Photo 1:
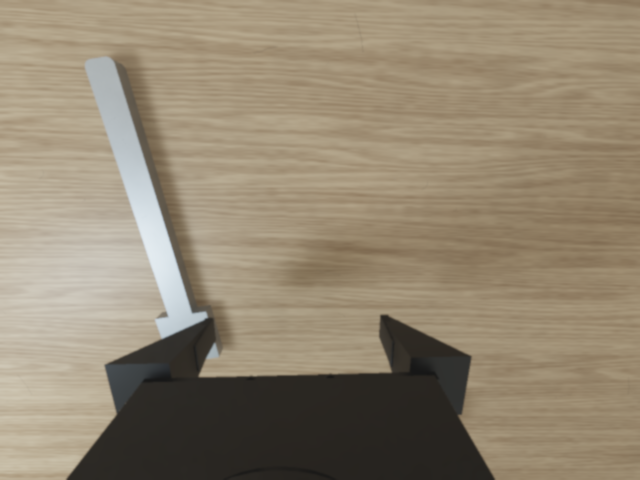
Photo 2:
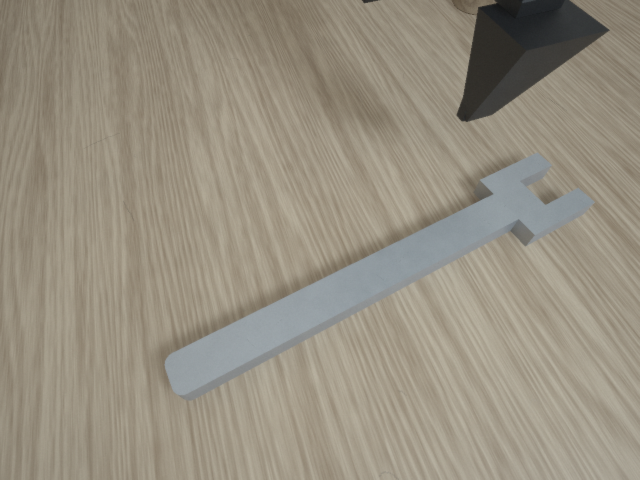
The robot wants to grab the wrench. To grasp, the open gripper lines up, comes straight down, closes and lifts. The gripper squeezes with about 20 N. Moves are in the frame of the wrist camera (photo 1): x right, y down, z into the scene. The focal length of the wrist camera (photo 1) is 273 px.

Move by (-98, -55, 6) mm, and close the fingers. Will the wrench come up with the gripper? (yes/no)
no
